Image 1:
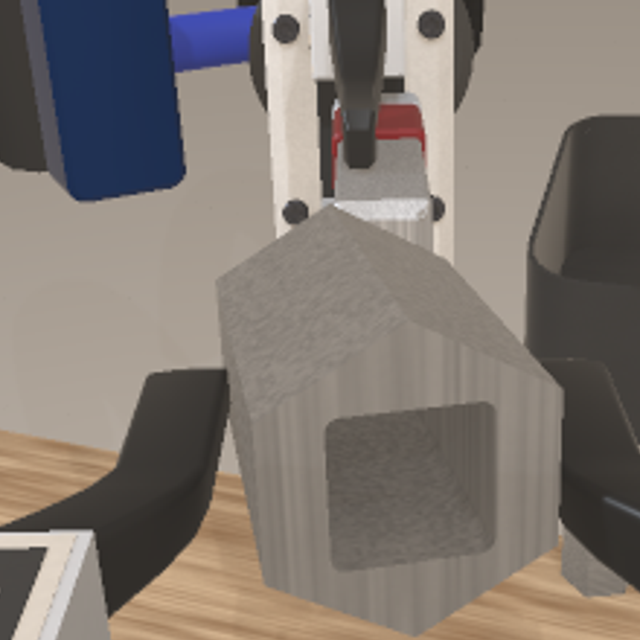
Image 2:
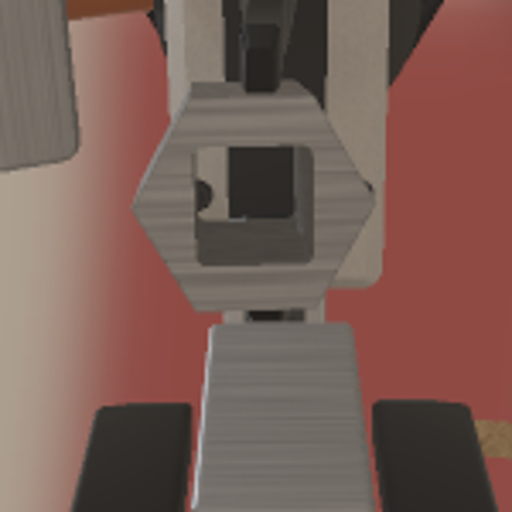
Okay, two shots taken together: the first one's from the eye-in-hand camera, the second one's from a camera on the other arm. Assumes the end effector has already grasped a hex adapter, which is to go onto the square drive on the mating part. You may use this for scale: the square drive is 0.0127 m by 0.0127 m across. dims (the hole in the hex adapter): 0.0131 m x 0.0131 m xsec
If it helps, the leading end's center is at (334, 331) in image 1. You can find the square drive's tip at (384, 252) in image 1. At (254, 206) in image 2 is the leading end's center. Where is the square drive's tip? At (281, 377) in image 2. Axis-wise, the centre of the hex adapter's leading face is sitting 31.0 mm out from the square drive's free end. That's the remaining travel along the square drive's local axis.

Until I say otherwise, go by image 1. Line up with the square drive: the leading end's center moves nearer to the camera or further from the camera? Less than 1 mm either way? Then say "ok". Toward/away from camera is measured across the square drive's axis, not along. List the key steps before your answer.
Image 1: leading end at (334, 331), square drive at (384, 252)
Image 2: leading end at (254, 206), square drive at (281, 377)
Let g be the gap along the axis, d the offset away from image 1's camera, and s the offset to the right in image 1
s ≈ -5.7 mm
In image 1 it looks 7.8 mm out along the axis: 0.34 g + 0.94 d + 0.05 s = 7.8
In image 2 it looks 18.8 mm out along the axis: 0.44 g + 0.02 d - 0.9 s = 18.8
Solving: g = 31.2 mm, d = -2.7 mm
Answer: Further
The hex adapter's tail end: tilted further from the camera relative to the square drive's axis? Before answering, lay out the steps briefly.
Leading end at (334, 331)
30 mm back along its center line: (399, 462)
If it were straight, that would be at (327, 484)
The difference has a component of 18.3 px nearer to the camera
At about 10.88 px/mm, that's 18.3 / 10.88 = 1.7 mm
Its tail end leans asin(1.7 / 30) = 3° that way, so its leading end points further from the camera
Answer: No
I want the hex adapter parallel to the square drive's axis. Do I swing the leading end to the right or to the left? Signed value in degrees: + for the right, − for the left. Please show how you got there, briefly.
Leading end at (334, 331)
30 mm back along its center line: (399, 462)
If it were straight, that would be at (327, 484)
The difference has a component of 72.6 px to the right
At about 12.62 px/mm, that's 72.6 / 12.62 = 5.8 mm
Its tail end leans asin(5.8 / 30) = 11° that way, so its leading end points to the left
Answer: 11
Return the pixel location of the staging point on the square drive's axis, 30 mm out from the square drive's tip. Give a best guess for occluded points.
(389, 350)
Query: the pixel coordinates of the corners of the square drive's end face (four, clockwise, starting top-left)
(341, 214), (424, 212), (425, 289), (344, 291)
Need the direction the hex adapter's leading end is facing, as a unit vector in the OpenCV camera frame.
[-0.19, -0.36, 0.91]
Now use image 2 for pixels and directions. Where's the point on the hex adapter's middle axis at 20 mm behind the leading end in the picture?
(248, 184)
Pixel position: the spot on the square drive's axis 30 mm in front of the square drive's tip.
(280, 257)
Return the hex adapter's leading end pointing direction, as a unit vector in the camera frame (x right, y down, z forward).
[0.03, 0.26, -0.96]
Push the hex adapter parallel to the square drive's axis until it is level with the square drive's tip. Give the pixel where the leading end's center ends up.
(249, 321)
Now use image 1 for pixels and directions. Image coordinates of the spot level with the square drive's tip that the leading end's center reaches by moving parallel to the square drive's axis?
(339, 232)
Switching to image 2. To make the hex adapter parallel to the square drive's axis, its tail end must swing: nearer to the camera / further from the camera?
Nearer
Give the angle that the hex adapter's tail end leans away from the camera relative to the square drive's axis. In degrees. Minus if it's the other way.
11
